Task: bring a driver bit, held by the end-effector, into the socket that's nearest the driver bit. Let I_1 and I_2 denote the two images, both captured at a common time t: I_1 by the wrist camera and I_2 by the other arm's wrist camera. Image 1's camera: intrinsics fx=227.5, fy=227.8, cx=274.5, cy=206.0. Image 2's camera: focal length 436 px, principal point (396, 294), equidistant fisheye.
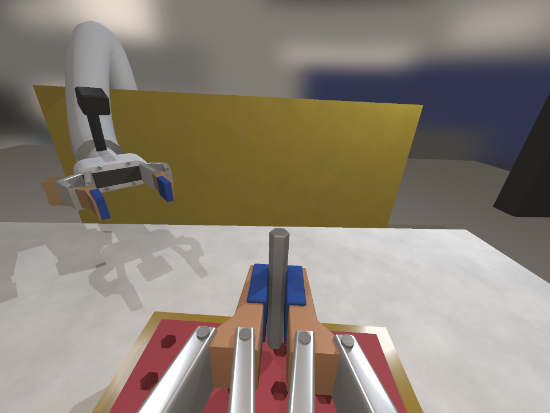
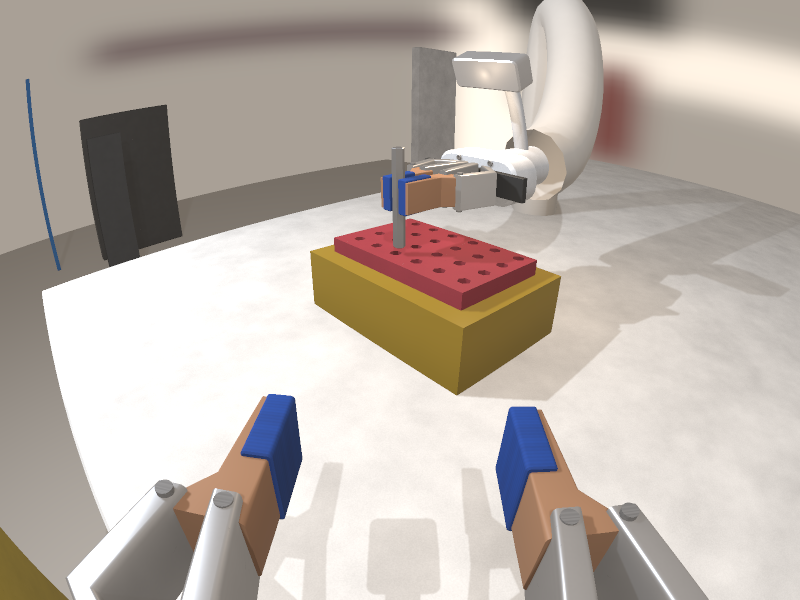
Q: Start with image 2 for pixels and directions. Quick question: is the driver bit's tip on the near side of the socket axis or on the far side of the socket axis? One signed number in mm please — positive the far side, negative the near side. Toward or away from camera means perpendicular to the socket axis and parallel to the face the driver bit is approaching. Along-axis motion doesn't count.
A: -2.8
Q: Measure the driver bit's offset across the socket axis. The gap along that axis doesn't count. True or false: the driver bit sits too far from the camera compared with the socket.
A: False
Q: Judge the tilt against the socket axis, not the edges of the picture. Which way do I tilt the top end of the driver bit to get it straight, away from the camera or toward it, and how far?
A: Away from the camera, 2 degrees
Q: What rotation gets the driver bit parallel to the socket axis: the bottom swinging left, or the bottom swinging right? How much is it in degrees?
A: 1° left
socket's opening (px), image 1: (280, 349)
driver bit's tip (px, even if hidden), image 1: (274, 342)
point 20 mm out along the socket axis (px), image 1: (282, 327)
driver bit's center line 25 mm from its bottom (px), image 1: (275, 312)
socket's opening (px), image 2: (395, 252)
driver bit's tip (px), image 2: (399, 246)
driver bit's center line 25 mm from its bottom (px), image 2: (398, 215)
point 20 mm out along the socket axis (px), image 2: (395, 228)
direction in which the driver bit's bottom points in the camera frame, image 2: [0.02, 0.88, 0.47]
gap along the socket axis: 6.2 mm
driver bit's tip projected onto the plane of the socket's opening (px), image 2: (399, 254)
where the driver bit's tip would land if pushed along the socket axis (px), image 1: (274, 349)
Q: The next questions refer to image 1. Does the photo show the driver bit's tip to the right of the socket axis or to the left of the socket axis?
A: left
